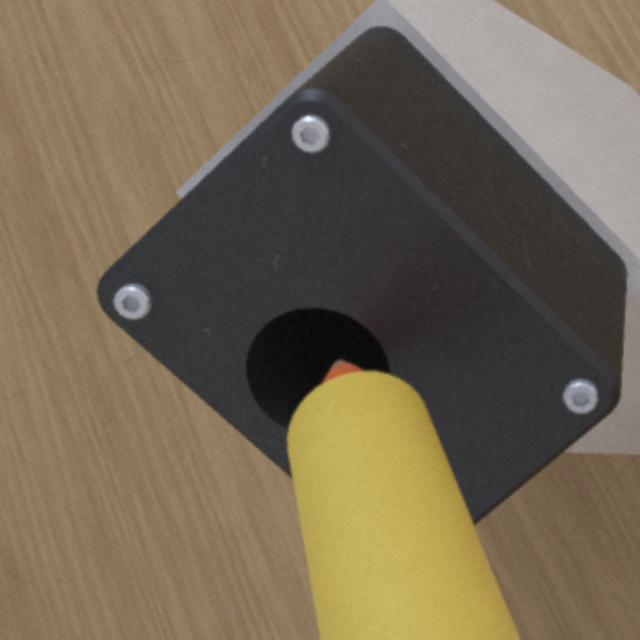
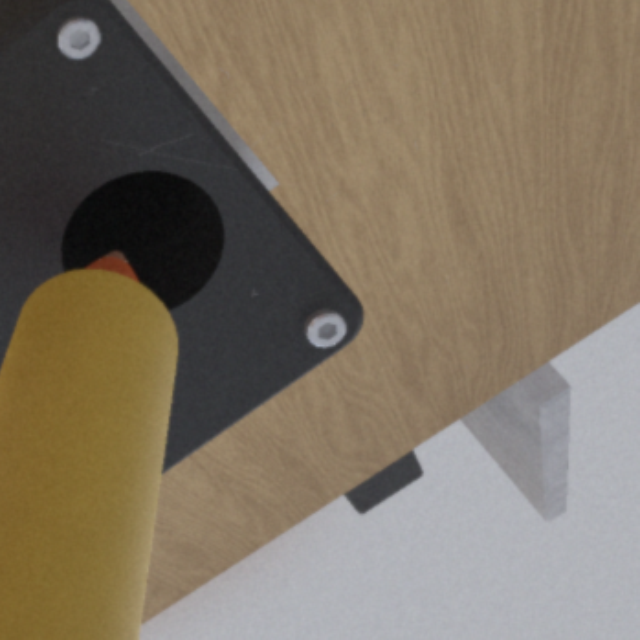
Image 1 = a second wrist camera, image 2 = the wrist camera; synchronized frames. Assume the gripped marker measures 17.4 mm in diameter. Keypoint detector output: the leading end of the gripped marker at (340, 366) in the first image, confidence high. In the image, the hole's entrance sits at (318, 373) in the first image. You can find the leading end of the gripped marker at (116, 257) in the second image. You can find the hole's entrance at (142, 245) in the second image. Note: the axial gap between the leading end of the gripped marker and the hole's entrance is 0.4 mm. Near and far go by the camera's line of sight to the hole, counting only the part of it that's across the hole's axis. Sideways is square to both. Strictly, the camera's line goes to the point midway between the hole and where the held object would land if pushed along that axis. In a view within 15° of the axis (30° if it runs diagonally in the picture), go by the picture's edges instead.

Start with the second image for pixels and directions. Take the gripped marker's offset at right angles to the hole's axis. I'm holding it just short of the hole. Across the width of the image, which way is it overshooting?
To the left.
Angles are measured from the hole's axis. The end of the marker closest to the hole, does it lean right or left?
It leans right.
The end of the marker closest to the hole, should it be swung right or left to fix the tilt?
It should be swung left.
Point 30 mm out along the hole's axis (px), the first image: (254, 486)
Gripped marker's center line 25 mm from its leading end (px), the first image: (363, 448)
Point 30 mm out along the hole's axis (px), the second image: (218, 372)
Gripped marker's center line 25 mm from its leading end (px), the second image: (92, 356)
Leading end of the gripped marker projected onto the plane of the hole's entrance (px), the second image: (115, 256)
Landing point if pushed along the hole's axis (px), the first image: (340, 364)
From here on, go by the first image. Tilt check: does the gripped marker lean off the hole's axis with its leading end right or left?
Left
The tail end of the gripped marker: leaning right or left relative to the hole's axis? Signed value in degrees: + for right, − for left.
+17
